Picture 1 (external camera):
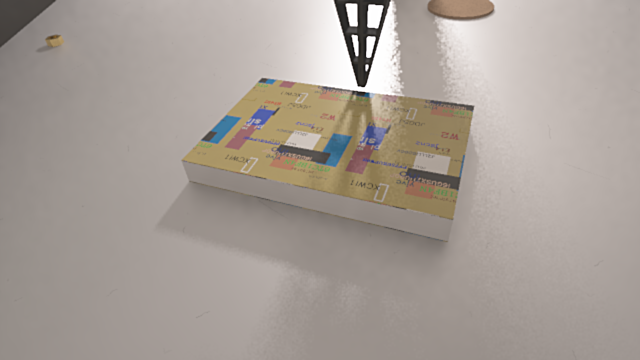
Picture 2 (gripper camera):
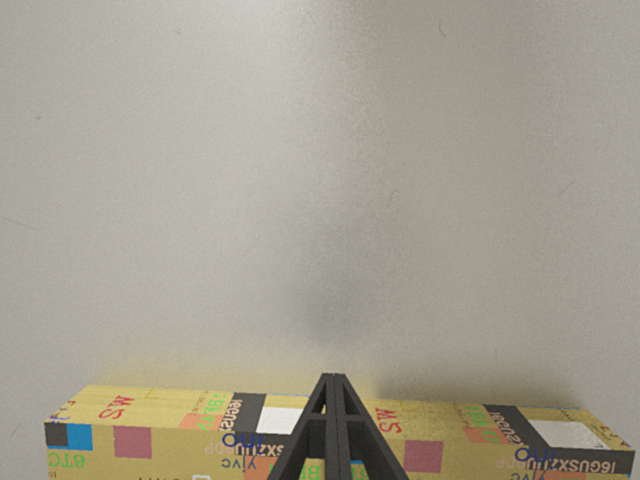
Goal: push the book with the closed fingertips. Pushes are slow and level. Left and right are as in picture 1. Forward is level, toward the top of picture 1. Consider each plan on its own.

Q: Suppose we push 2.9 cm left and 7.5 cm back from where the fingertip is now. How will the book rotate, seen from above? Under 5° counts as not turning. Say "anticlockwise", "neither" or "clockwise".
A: neither

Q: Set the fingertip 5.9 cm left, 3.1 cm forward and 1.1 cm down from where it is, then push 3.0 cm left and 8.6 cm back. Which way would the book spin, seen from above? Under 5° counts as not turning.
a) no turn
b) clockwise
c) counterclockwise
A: c

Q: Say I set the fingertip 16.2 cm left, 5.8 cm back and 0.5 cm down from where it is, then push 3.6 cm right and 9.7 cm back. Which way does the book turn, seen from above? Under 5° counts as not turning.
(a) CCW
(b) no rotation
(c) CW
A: a

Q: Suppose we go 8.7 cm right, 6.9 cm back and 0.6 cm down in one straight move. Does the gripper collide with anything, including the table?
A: Yes.

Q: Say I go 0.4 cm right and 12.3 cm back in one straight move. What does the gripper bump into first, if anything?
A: The book

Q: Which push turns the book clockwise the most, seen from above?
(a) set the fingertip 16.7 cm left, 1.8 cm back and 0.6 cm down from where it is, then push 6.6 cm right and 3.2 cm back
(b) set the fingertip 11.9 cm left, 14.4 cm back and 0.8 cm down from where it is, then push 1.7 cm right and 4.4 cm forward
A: (b)

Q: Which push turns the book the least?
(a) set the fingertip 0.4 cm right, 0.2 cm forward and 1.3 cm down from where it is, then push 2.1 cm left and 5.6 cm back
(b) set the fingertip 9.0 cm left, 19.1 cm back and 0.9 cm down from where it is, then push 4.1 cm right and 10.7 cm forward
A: (a)
